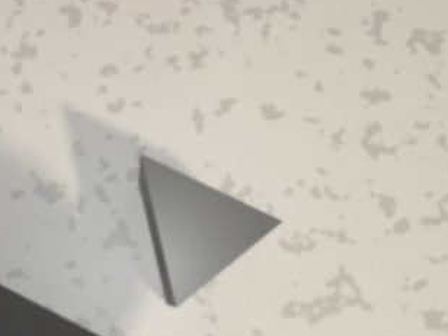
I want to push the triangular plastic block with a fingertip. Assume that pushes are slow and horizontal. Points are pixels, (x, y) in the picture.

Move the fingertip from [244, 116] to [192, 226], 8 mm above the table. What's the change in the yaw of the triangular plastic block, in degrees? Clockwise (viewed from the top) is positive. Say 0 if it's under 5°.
0
